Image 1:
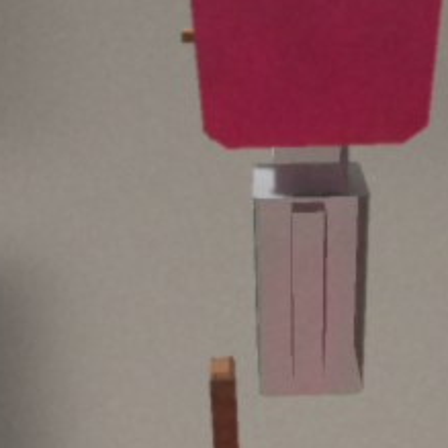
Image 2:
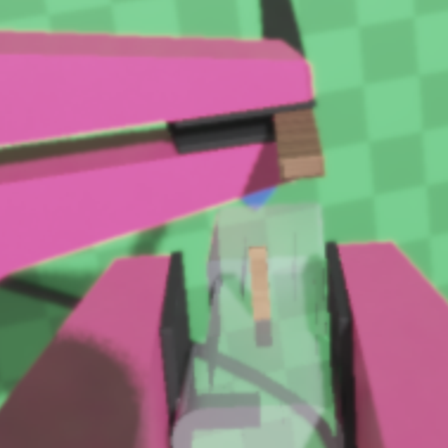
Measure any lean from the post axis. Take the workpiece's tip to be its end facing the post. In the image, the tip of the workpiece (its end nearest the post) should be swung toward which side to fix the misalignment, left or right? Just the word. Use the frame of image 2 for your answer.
left
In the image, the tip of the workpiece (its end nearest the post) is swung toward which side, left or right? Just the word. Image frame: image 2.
right
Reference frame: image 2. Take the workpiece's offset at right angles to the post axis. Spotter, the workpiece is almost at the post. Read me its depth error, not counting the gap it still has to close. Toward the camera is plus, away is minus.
-8.8 mm
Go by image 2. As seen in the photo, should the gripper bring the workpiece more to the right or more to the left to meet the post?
It should bring it more to the right.
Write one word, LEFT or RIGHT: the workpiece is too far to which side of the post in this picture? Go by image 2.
LEFT
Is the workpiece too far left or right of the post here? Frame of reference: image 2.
left
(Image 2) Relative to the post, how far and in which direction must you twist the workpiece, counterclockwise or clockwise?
Twist it 2° counterclockwise.
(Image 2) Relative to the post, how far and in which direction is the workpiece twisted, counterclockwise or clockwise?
It's twisted 2° clockwise.
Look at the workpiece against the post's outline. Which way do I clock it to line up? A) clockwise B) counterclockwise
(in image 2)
B
